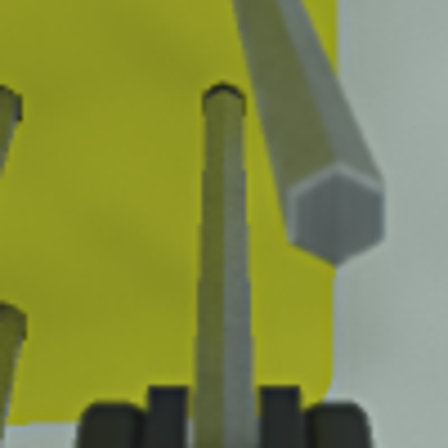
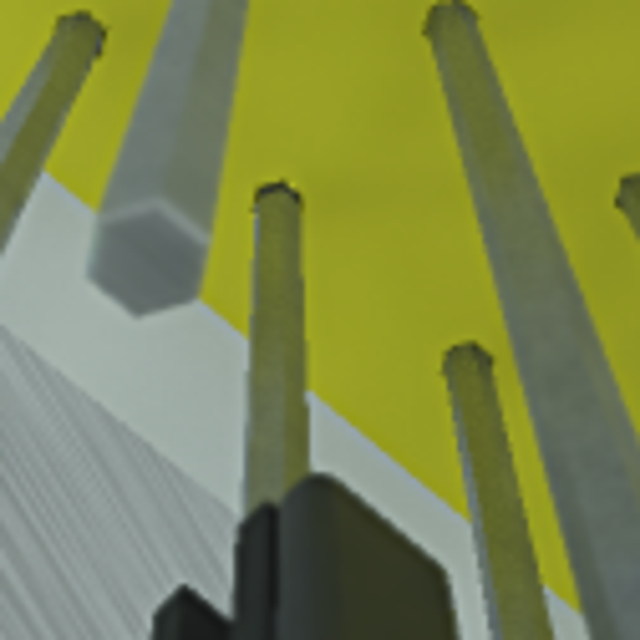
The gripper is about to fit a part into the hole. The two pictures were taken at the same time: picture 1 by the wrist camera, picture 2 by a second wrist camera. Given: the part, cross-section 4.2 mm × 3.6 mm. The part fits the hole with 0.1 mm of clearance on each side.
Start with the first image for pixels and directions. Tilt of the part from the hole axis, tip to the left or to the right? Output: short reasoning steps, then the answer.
Tip at (223, 108)
50 mm back along its center line: (223, 397)
If it were straight, that would be at (268, 381)
The difference has a component of 46.7 px to the left
At about 16.5 px/mm, that's 46.7 / 16.5 = 2.8 mm
Its back end leans asin(2.8 / 50) = 3° that way, so its tip points to the right
Final answer: right
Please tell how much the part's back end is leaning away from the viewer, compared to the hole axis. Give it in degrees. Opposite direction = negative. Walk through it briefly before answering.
Tip at (223, 108)
50 mm back along its center line: (223, 397)
If it were straight, that would be at (268, 381)
The difference has a component of 8.1 px away from the viewer
At about 15.26 px/mm, that's 8.1 / 15.26 = 0.5 mm
Its back end leans asin(0.5 / 50) = 1° that way, so its tip points toward the viewer
Final answer: 1
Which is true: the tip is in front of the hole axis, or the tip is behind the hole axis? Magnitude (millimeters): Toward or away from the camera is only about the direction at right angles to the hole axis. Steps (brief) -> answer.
The first image: tip at (223, 108), hole at (223, 104)
The second image: tip at (277, 210), hole at (277, 205)
Let g be the gap along the axis, d the offset away from the first image's camera, and s the offset to the right in the first image
s ≈ 0.0 mm
In the first image it looks 0.4 mm out along the axis: 0.33 g + 0.94 d = 0.4
In the second image it looks 0.4 mm out along the axis: 0.39 g - 0.46 d + 0.8 s = 0.4
Solving: g = 1.1 mm, d = 0.0 mm
Final answer: 0.0 mm
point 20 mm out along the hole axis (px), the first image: (236, 183)
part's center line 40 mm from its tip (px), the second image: (276, 442)
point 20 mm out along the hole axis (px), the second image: (271, 312)
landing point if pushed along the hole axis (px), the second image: (277, 205)
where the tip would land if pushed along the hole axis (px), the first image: (223, 104)
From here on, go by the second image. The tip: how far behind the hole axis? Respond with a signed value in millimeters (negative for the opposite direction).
0.0
